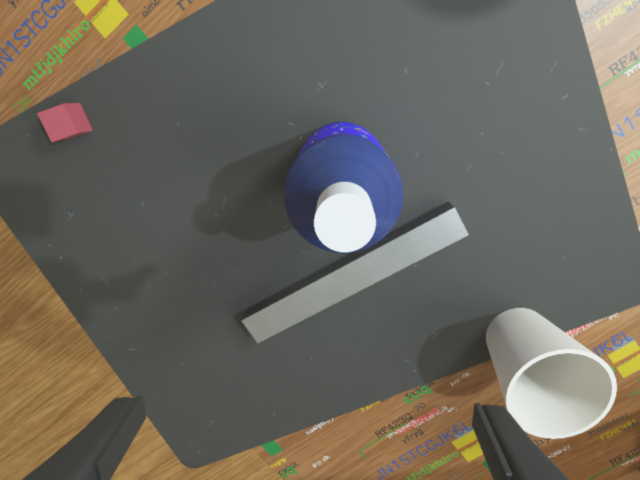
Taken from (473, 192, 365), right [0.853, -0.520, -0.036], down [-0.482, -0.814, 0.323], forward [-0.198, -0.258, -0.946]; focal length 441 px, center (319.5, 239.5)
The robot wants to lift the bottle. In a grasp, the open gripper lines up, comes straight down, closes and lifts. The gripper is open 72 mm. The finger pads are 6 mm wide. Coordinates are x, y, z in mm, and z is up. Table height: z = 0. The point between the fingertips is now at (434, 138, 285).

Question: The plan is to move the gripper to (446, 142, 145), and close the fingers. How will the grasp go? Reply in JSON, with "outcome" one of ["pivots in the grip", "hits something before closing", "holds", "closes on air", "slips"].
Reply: {"outcome": "holds"}

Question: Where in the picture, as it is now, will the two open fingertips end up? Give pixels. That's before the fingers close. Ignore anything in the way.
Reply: (270, 206) and (410, 207)

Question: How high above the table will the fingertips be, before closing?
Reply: 145 mm
